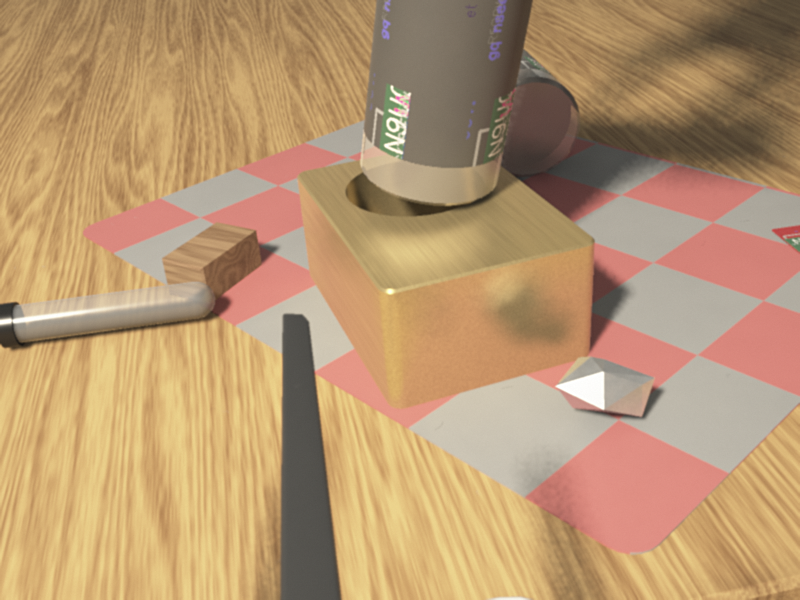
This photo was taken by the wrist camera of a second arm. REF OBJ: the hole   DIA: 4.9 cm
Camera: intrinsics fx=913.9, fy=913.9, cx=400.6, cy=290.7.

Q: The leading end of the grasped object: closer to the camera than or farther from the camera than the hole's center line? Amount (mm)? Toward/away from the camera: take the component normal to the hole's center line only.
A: closer, 3 mm
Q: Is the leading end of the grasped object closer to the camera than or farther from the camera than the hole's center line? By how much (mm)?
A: closer, 3 mm
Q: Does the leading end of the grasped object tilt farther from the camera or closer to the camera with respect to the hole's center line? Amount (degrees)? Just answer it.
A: farther, 4°
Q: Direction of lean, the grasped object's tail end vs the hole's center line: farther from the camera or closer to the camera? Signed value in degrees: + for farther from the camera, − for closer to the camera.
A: -4
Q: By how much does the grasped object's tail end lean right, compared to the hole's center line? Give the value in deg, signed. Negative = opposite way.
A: 10
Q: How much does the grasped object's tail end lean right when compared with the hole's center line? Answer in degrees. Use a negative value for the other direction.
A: 10
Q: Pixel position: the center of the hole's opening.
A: (414, 186)
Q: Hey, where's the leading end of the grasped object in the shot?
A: (428, 174)
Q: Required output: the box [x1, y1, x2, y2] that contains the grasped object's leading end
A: [365, 146, 490, 205]
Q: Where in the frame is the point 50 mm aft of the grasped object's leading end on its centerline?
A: (449, 32)
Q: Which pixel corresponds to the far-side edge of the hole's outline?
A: (413, 160)
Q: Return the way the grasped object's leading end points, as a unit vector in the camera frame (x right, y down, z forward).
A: [-0.11, 0.82, 0.56]
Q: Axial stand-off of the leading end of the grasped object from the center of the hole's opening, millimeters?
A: 6 mm
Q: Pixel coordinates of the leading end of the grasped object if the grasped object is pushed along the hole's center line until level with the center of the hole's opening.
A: (429, 189)
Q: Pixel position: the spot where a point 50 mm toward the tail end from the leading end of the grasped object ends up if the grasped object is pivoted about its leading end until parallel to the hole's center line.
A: (420, 28)
